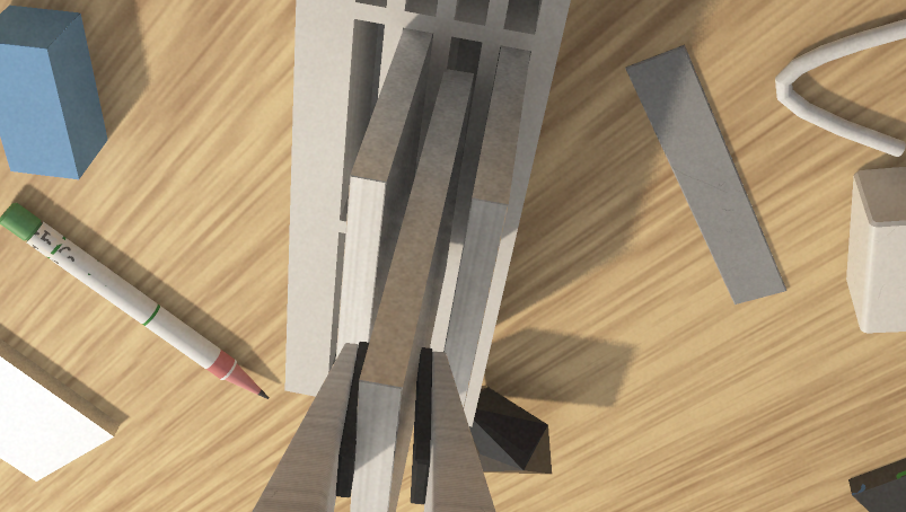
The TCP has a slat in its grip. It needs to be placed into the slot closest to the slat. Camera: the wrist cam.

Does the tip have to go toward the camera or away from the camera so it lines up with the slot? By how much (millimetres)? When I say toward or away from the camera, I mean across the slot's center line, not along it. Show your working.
Tip at (445, 175), slot at (449, 147)
Gap along the axis ≈ 3.9 mm
Pushed straight in, it lands at (448, 165)
Its miss has a component of 18.7 px away from the camera
Scale that way ≈ 3.44 px/mm
Offset = 18.7 / 3.44 = 5.4 mm
=> toward, 5.4 mm
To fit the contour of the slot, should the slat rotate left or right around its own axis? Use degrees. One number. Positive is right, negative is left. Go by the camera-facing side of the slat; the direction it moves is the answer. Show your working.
Across its tip, its midline runs from (432, 173) to (459, 177)
Matched to the slot, that would run from (432, 172) to (459, 177)
So it's rolled about 1° left
=> 1
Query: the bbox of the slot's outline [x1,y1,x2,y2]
[422, 36, 482, 240]
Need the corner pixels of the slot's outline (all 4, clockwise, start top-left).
(451, 36), (482, 42), (448, 240), (422, 235)
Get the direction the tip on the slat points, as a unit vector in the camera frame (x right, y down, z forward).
[0.14, -0.64, 0.76]
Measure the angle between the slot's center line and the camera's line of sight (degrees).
35°
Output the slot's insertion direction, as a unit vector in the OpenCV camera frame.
[0.14, -0.64, 0.76]
